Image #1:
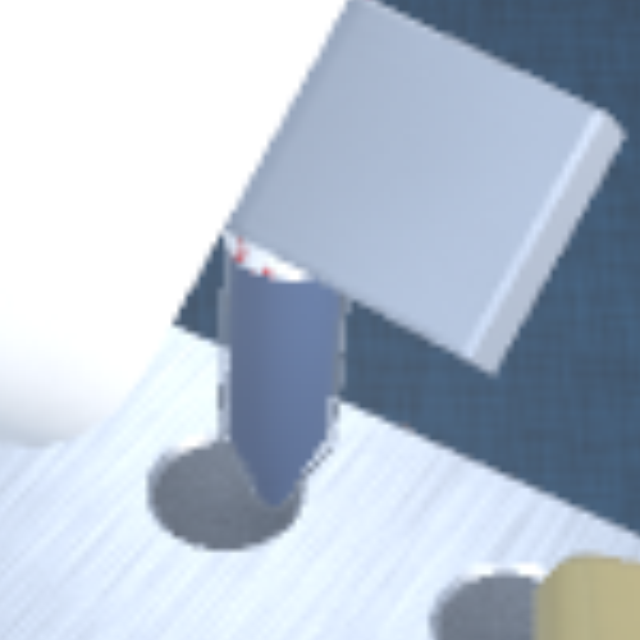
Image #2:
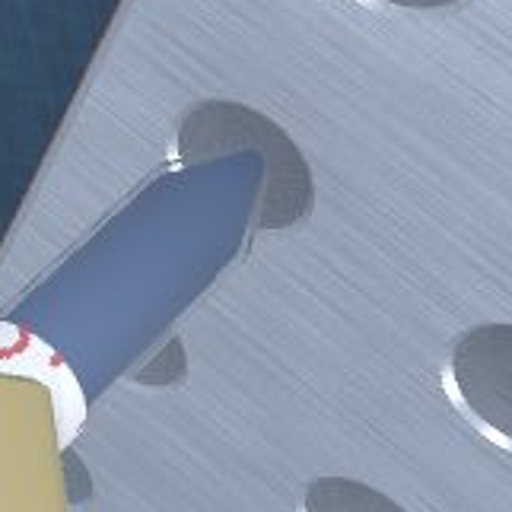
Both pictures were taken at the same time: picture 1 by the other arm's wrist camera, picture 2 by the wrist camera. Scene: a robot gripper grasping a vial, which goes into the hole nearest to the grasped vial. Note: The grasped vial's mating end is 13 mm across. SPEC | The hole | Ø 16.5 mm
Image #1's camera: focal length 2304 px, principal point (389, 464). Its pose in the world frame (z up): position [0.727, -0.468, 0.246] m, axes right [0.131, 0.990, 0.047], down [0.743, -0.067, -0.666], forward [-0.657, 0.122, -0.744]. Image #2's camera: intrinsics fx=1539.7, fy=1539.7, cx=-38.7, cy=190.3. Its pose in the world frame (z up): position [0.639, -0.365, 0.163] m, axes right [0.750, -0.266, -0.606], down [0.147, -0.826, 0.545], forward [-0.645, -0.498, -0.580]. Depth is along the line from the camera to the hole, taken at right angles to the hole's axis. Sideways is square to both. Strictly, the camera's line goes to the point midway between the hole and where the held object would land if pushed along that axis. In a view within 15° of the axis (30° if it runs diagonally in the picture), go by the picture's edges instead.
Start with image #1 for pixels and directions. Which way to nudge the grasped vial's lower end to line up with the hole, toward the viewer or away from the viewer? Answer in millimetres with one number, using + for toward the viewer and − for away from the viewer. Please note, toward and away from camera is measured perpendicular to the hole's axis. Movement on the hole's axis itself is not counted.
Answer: -4.8

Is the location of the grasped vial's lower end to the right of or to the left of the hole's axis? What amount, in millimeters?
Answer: Right, 5.4 mm
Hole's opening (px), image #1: (225, 489)
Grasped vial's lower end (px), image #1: (272, 501)
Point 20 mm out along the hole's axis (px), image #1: (224, 368)
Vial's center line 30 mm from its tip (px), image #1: (284, 306)
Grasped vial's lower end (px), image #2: (257, 157)
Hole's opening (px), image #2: (238, 171)
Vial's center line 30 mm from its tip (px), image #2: (89, 320)
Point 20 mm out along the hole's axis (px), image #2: (139, 277)
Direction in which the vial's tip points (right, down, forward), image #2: [0.63, -0.51, 0.58]
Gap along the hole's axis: 3.5 mm
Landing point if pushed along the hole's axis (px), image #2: (273, 139)
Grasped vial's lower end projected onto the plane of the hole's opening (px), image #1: (272, 521)
